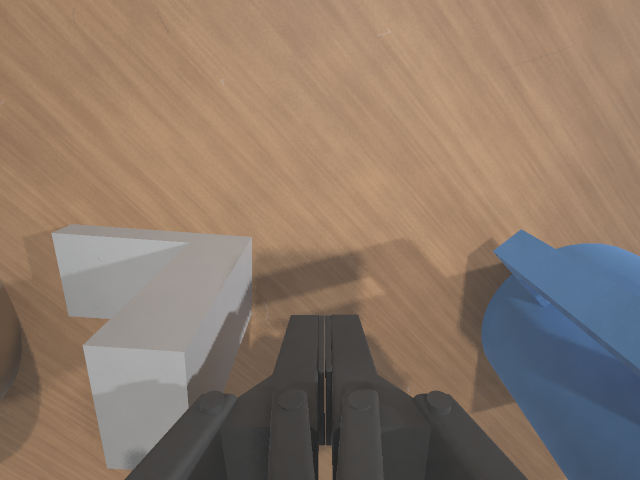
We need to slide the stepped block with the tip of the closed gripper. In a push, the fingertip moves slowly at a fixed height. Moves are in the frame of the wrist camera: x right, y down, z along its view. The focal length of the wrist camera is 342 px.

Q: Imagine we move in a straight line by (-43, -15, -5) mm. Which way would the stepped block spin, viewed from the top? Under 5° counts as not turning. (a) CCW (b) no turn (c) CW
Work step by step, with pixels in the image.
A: The push goes from (324, 348) to (173, 300).
In the image, it goes mostly left.
The center of mass is at (177, 308). Projected to the push's height, it's at (149, 344).
The push's line passes above the center of mass.
Pushing left, above the center of mass, turns it counterclockwise.
Answer: a

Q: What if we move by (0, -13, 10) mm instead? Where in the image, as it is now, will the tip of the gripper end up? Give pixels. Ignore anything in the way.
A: (324, 300)

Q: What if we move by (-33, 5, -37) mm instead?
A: (158, 431)

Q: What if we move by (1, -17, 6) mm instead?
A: (327, 287)

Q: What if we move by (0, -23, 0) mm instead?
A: (324, 270)

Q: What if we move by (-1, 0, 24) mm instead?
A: (320, 328)

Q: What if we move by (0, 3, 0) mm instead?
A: (324, 358)

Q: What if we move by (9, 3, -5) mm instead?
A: (355, 363)
